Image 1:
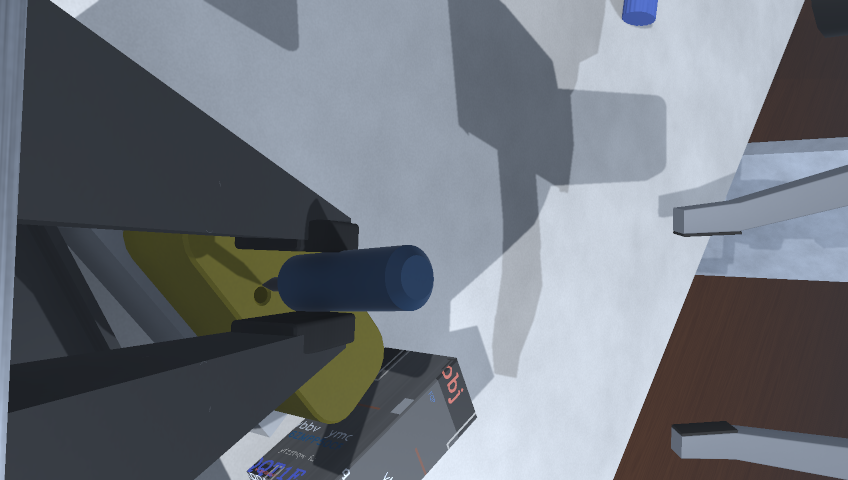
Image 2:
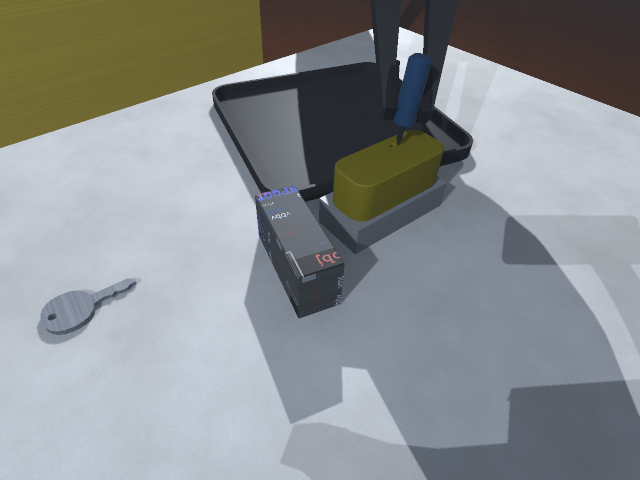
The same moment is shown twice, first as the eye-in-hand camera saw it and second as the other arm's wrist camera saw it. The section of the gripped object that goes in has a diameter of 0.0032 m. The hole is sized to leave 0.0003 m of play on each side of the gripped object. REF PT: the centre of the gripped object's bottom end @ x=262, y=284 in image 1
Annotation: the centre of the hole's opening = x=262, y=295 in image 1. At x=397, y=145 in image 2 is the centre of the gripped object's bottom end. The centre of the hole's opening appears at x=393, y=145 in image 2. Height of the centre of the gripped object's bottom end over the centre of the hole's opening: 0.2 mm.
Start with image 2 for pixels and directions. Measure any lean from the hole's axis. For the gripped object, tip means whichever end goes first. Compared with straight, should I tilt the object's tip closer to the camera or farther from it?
Farther from the camera.
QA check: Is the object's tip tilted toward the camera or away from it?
The tip is tilted 5° toward the camera.
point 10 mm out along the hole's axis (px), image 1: x=290, y=297
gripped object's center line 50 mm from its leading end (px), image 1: x=414, y=277
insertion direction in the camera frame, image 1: [-0.75, -0.02, 0.66]
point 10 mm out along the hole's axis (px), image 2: x=396, y=130
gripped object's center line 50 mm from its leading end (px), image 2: x=420, y=57
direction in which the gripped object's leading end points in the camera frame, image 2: [-0.12, 0.75, 0.65]
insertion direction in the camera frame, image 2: [-0.03, 0.71, 0.71]
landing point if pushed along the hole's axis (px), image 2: x=397, y=145
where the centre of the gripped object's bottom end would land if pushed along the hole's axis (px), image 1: x=262, y=284
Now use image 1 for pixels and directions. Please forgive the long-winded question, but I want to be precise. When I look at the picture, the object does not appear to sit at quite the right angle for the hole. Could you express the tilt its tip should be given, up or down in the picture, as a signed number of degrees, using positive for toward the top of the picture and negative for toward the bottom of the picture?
+4°
